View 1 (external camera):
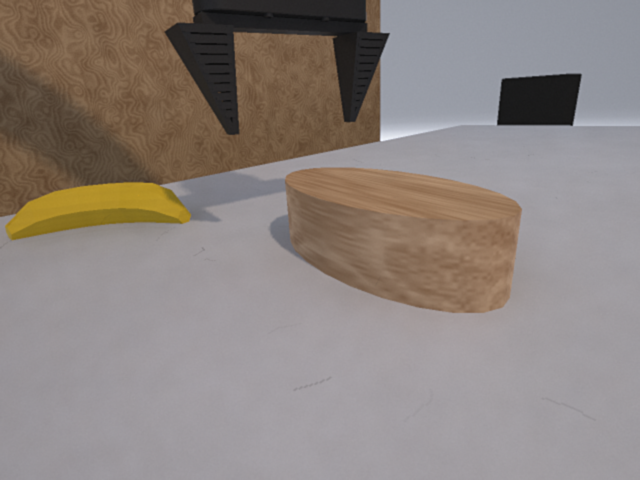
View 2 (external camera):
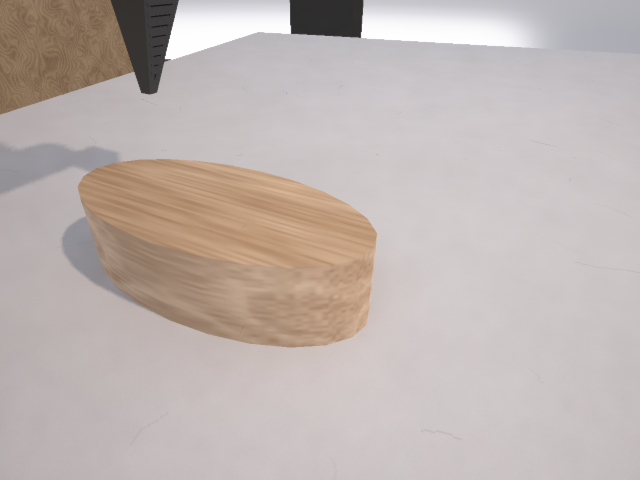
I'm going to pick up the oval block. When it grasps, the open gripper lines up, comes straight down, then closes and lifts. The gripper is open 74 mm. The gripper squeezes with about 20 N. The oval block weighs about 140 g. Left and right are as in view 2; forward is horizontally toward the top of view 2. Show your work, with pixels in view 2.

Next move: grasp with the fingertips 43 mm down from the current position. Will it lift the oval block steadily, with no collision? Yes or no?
Open fingertips: (27, 243) and (162, 176)
Their height above the table: 16 mm
Way in: clear.
The fingers overlap it by 19 mm from their tips.
They only catch its edge, so the first finger pushes it aside.
Answer: No
